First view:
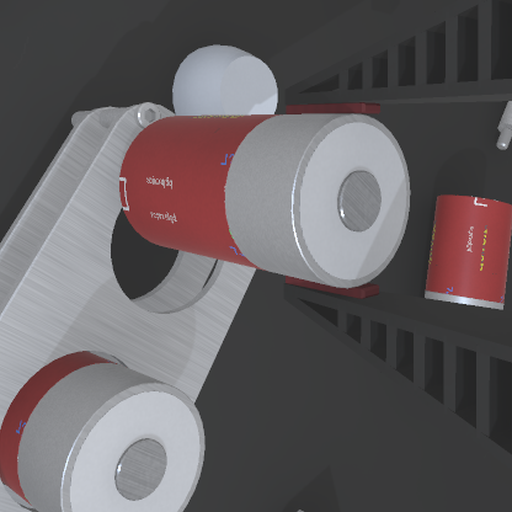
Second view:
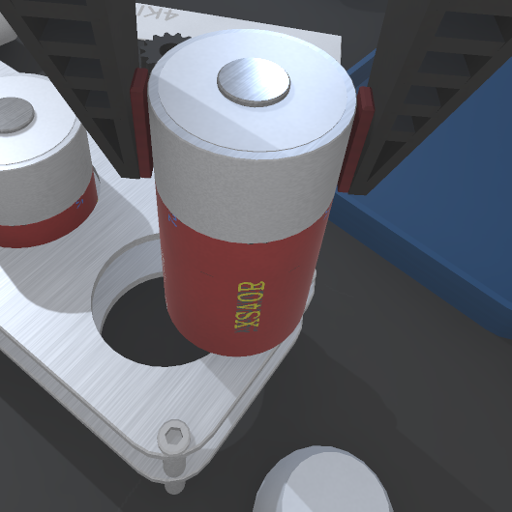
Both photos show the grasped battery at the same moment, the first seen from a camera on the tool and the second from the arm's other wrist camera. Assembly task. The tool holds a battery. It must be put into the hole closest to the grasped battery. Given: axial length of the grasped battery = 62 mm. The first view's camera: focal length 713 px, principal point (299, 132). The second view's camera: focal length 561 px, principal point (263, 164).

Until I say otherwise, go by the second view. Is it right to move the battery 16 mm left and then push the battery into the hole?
Yes. It's already straight, so go ahead.

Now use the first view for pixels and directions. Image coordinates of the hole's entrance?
(173, 242)

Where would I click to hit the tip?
(177, 181)

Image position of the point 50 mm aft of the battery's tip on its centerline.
(316, 196)

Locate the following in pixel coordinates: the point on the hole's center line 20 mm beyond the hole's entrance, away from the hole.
(222, 250)

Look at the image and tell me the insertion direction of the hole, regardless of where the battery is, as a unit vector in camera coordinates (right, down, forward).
[-0.70, 0.02, 0.71]

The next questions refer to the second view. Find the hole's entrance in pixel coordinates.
(168, 293)

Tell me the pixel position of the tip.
(236, 290)

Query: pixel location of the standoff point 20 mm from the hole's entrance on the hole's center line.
(167, 245)

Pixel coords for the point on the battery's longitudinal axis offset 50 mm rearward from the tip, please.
(249, 135)

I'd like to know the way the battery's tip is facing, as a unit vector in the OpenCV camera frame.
[-0.08, 0.69, 0.72]

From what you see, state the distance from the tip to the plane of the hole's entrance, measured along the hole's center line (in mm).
3 mm

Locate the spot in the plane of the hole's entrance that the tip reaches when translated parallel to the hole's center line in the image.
(235, 296)

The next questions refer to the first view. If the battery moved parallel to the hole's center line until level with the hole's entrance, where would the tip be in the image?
(171, 180)

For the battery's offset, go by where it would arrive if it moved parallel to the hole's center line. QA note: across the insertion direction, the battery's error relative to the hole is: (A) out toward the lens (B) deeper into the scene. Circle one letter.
A

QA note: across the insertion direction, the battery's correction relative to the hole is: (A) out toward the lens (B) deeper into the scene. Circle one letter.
B
